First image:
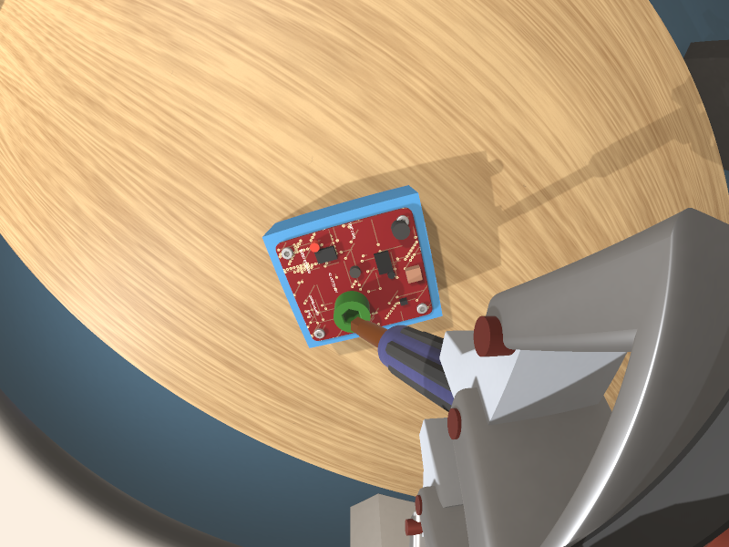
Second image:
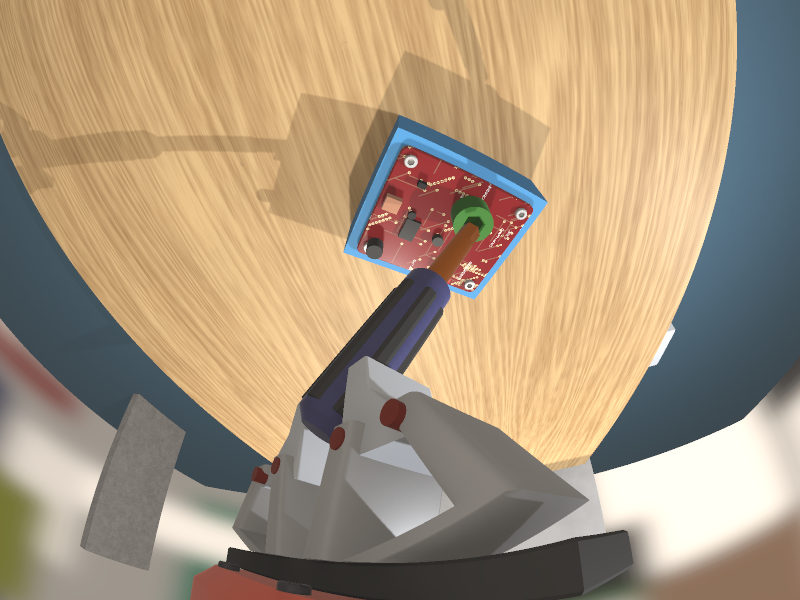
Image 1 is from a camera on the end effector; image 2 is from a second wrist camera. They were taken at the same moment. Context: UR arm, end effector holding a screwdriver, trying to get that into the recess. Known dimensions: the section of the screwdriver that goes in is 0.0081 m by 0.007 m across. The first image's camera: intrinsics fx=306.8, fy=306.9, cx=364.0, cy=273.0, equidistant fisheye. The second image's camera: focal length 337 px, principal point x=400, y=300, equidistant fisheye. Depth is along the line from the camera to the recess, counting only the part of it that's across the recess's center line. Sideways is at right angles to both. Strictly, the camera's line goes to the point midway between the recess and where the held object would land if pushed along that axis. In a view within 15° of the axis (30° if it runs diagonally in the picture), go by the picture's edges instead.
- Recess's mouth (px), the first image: x=351, y=317
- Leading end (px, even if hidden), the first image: x=357, y=325
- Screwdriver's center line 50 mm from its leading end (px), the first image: x=414, y=355
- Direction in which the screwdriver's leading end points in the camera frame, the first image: [-0.38, -0.04, 0.93]
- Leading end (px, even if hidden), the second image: x=471, y=230
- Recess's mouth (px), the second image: x=473, y=225
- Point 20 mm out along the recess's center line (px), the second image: x=481, y=251
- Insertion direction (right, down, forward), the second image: [0.02, -0.68, 0.73]
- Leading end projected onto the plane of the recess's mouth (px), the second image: x=468, y=221
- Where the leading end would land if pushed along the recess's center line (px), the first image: x=357, y=316
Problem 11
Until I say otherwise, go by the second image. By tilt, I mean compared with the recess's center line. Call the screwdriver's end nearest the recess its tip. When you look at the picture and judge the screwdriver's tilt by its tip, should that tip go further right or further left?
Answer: The tip should go further left.
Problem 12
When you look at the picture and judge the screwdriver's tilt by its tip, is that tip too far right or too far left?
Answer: The tip is too far right.
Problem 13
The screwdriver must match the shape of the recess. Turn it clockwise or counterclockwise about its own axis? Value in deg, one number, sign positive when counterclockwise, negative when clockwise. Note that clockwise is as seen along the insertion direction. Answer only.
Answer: 18
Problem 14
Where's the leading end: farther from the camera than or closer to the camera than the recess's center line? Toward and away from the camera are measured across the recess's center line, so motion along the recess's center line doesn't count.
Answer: Closer
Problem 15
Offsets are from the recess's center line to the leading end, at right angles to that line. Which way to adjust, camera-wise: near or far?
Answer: Far.
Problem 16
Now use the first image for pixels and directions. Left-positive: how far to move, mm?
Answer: 3 mm
